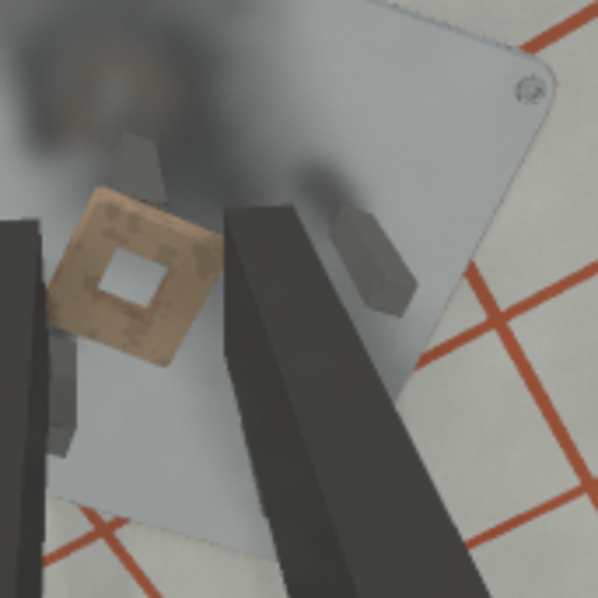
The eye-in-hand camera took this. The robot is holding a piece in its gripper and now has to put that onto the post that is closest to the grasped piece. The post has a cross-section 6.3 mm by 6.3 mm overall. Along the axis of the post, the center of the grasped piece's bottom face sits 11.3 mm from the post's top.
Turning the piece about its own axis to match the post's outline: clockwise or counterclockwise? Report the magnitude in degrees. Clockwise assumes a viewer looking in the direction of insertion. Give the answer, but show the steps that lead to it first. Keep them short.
Across its leading end, its midline runs from (67, 244) to (194, 295)
Matched to the post, that would run from (65, 249) to (197, 290)
So it's rolled about 5° clockwise
Answer: 5 degrees counterclockwise

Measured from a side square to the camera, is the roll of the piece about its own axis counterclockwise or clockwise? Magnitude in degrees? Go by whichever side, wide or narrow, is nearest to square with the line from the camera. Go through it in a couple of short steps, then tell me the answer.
Across its leading end, its midline runs from (67, 244) to (194, 295)
Square to the camera, that would run from (62, 278) to (202, 262)
So it's rolled about 31° clockwise
Answer: 31 degrees clockwise

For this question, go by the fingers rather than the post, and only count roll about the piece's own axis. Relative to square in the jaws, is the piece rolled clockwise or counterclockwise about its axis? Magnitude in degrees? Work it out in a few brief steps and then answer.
Across its leading end, its midline runs from (67, 244) to (194, 295)
Square in the fingers, that would run from (61, 273) to (202, 266)
So it's rolled about 27° clockwise
Answer: 27 degrees clockwise

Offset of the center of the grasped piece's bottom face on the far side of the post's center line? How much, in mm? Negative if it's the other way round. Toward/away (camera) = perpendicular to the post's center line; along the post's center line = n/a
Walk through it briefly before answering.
Leading end at (131, 270), post at (140, 215)
Gap along the axis ≈ 11.3 mm
Pushed straight on, it lands at (129, 241)
Its miss has a component of 25.4 px away from the camera
Scale that way ≈ 6.05 px/mm
Offset = 25.4 / 6.05 = 4.2 mm
Answer: 4.2

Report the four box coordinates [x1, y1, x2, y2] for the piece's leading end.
[39, 183, 227, 350]

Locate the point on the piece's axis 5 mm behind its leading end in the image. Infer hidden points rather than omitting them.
(133, 285)

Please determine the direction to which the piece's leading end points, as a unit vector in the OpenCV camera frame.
[0.00, -0.47, 0.88]

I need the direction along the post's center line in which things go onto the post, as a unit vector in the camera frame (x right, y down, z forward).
[0.01, -0.42, 0.91]

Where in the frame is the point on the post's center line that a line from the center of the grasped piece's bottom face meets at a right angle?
(144, 242)
